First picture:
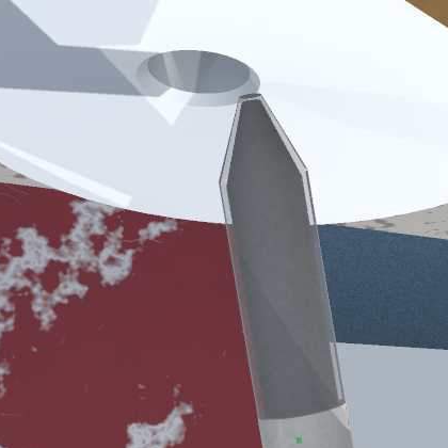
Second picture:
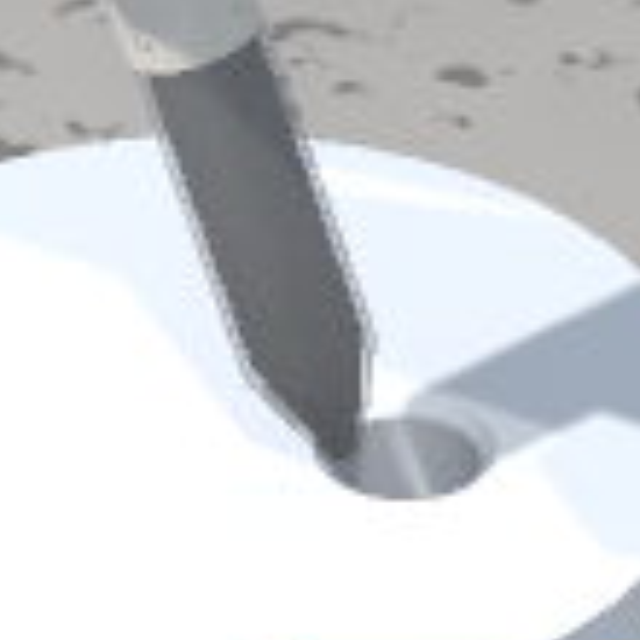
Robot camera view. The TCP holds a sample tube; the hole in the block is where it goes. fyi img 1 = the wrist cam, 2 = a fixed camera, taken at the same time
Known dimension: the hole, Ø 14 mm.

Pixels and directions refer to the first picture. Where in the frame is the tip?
(250, 95)

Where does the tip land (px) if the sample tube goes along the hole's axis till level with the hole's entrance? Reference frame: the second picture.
(346, 475)

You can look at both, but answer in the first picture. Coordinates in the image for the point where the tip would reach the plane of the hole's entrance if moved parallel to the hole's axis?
(250, 83)

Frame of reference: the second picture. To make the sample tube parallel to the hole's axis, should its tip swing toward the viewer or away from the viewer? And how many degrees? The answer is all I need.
Away, 4.3°

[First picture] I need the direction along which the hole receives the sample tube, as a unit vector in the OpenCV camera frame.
[-0.03, -0.97, 0.25]

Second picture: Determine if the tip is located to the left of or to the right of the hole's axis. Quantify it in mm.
Left, 5.4 mm

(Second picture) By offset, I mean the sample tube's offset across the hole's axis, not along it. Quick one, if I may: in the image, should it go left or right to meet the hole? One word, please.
right

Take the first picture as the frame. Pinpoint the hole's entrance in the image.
(199, 80)

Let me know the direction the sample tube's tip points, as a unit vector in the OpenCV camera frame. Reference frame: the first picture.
[-0.16, -0.99, -0.04]

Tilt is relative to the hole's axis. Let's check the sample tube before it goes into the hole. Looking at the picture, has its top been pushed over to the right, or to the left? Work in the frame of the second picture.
Left

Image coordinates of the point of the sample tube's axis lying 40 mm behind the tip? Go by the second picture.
(212, 82)

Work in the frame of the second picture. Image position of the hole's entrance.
(405, 446)

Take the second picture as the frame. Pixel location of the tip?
(346, 458)

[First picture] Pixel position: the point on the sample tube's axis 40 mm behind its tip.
(296, 375)

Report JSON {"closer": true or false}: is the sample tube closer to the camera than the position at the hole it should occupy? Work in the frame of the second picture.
{"closer": true}

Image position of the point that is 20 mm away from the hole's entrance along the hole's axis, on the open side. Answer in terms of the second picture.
(407, 263)
